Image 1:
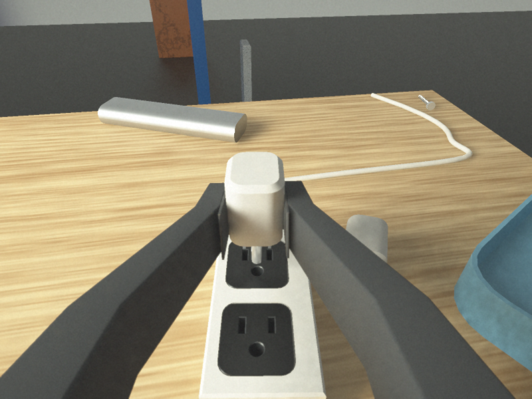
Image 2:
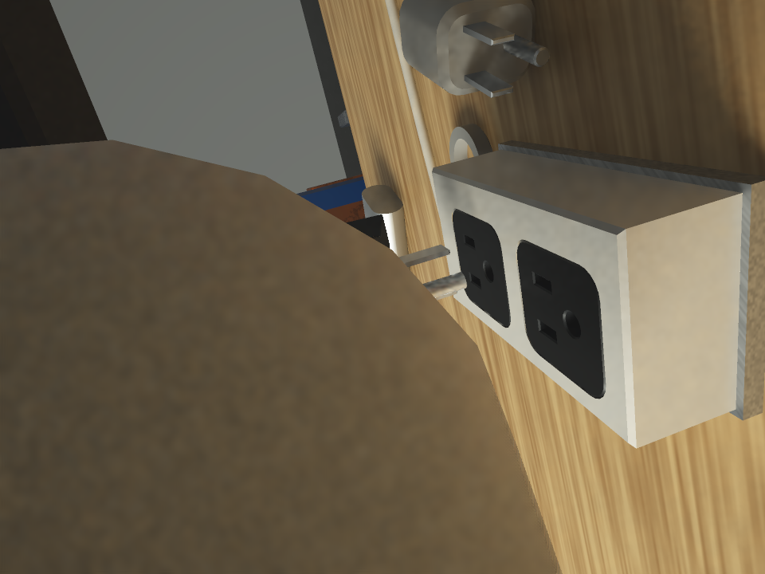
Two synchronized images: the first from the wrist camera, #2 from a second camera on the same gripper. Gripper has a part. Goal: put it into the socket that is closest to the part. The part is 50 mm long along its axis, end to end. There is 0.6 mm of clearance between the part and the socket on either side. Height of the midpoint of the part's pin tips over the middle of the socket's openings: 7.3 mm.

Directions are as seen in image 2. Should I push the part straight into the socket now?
Yes. It's lined up and straight, so push it straight in.
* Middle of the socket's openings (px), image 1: [257, 261]
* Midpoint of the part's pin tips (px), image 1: [256, 252]
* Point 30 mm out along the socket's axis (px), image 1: [256, 217]
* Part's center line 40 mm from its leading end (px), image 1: [255, 186]
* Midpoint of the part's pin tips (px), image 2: [456, 273]
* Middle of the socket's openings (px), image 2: [479, 266]
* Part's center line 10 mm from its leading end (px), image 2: [424, 283]
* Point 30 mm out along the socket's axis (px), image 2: [383, 295]
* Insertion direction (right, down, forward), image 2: [0.94, -0.28, 0.18]
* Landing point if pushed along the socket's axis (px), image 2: [479, 266]
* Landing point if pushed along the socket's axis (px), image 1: [257, 261]
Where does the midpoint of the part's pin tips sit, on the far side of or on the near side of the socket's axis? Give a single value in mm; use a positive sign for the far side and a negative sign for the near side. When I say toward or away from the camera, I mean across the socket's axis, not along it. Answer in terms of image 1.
0.0
